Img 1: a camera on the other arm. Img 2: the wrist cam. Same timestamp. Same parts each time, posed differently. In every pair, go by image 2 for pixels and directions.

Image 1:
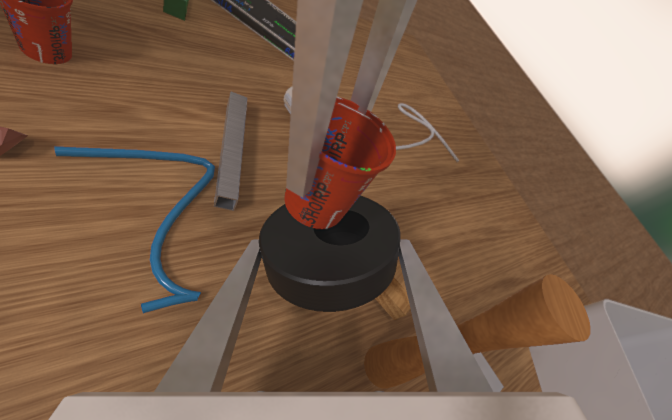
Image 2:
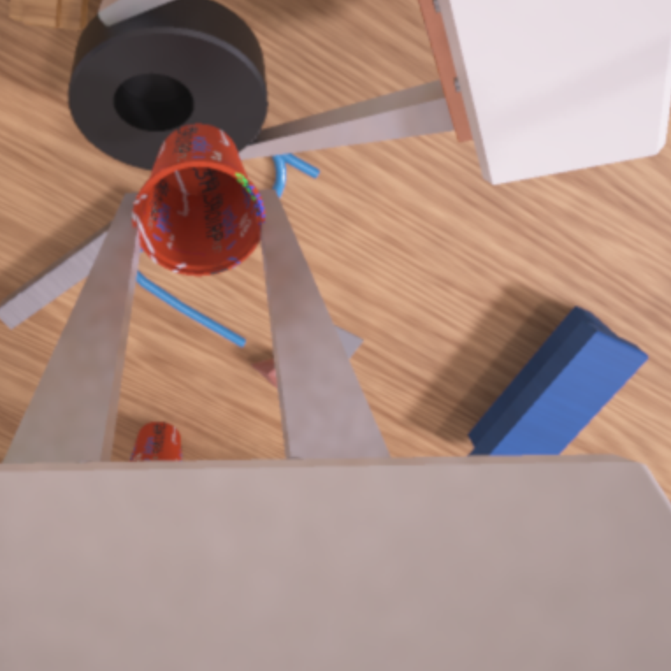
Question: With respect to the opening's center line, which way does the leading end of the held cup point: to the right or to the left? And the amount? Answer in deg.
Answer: 1° right
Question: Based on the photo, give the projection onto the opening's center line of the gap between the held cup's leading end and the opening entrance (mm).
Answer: 25.2

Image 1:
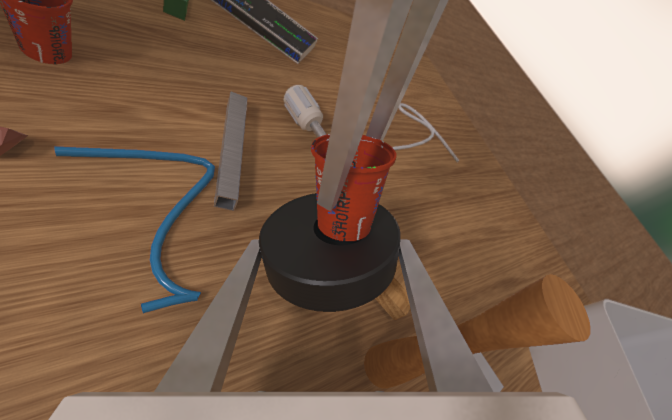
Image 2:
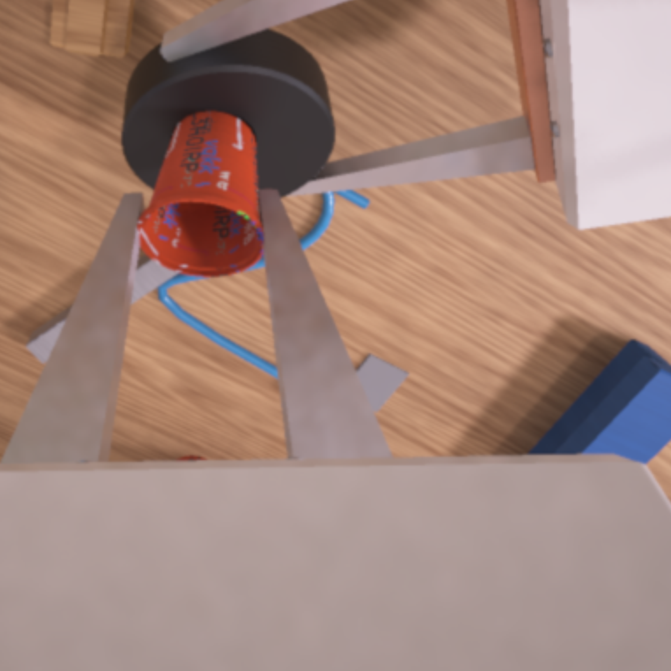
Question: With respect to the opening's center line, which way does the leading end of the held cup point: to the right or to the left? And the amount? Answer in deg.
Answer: 6° right
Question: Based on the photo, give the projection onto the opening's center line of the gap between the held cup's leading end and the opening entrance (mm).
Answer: 2.1

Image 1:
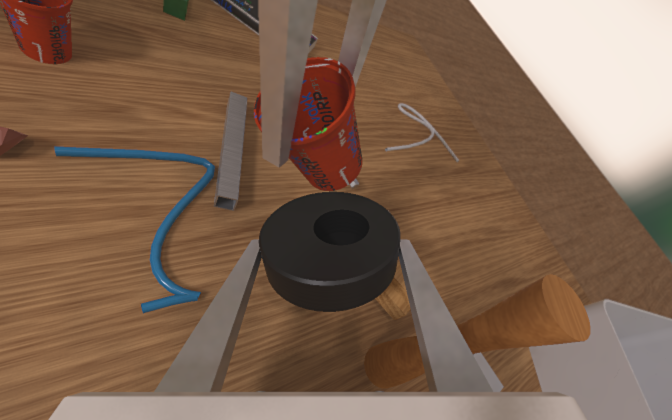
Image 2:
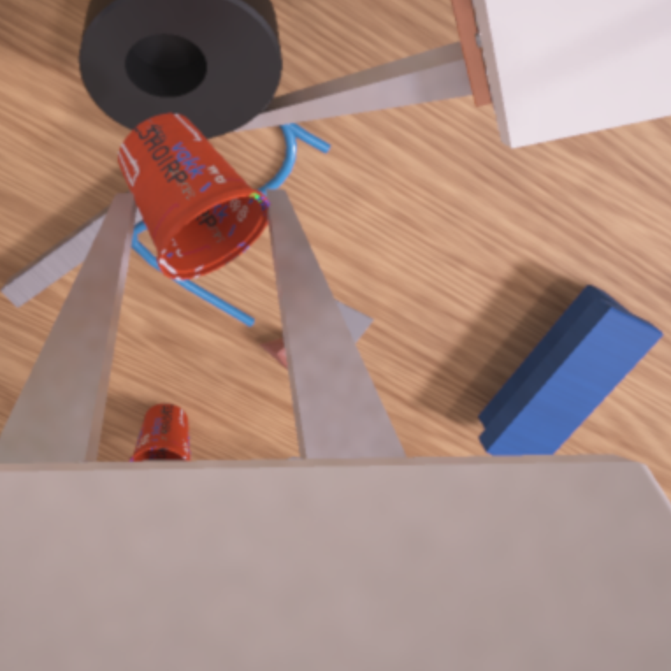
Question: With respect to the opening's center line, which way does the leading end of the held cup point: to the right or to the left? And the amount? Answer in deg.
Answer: 28° left
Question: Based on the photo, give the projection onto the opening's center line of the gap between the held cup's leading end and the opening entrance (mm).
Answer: 35.5

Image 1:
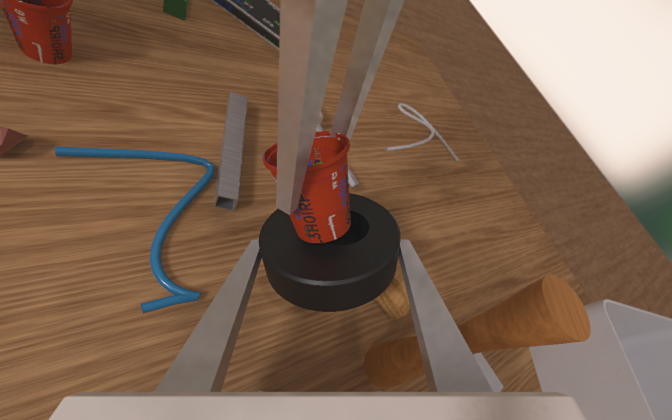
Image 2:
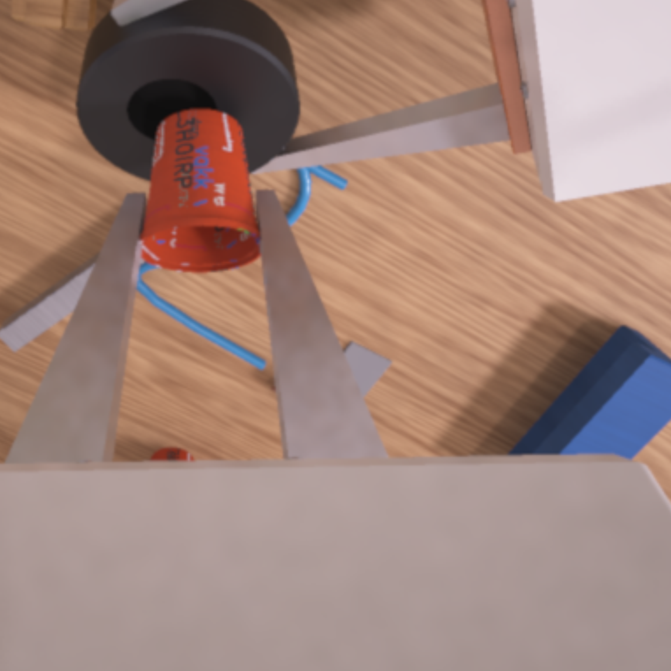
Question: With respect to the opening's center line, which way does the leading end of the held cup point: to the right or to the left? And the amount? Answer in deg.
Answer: 1° left
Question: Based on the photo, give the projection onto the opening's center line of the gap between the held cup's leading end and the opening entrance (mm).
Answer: 5.1

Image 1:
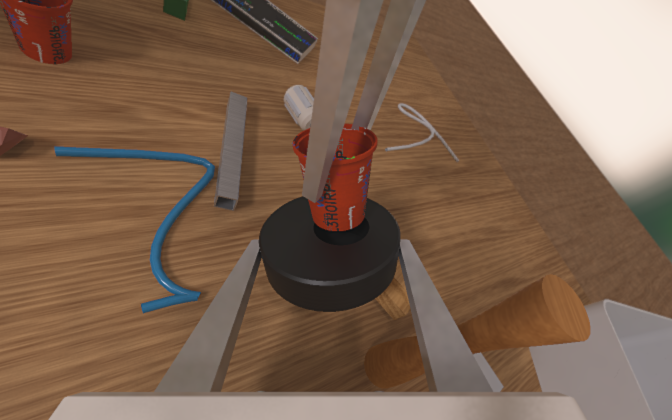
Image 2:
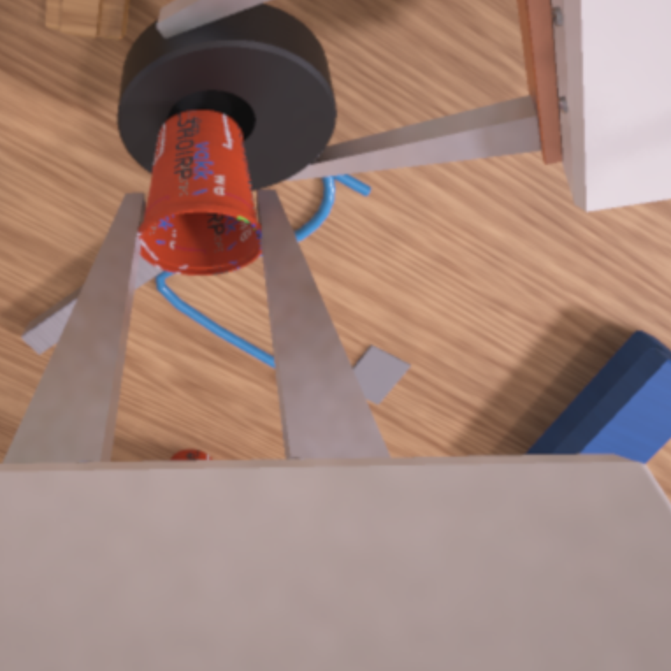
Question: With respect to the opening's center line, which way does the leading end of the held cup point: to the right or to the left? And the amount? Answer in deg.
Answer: 0°
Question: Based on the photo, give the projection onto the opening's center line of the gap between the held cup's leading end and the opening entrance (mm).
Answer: 4.3
